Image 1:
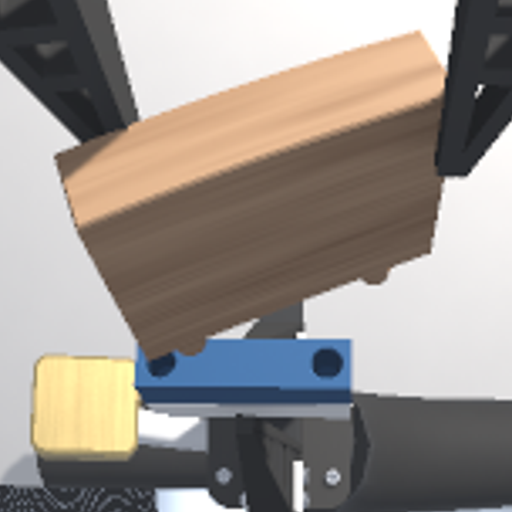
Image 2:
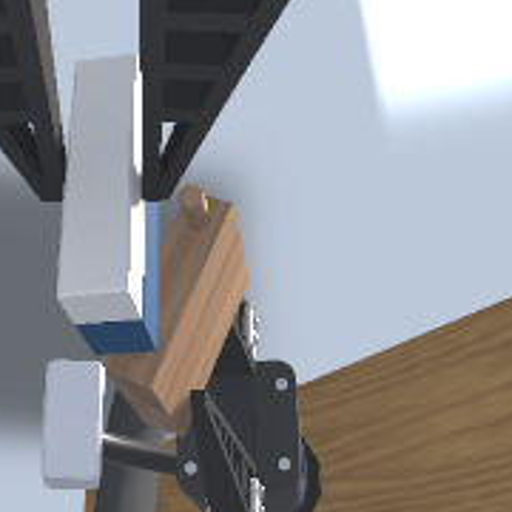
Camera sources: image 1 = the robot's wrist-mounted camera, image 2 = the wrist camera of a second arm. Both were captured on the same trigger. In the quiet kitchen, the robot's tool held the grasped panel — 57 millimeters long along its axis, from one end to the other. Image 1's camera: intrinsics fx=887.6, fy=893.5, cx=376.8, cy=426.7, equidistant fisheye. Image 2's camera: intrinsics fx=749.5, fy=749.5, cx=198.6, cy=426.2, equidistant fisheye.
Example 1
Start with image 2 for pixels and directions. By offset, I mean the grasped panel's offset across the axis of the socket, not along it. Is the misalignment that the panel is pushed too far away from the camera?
Yes
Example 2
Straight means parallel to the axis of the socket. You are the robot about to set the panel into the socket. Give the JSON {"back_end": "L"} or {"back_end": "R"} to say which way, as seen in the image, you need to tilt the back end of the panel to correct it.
{"back_end": "L"}
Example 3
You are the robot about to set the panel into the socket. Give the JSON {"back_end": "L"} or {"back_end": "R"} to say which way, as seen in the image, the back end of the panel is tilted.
{"back_end": "R"}
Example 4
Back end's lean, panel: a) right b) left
a
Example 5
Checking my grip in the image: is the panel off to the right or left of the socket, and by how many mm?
Right, 4.4 mm
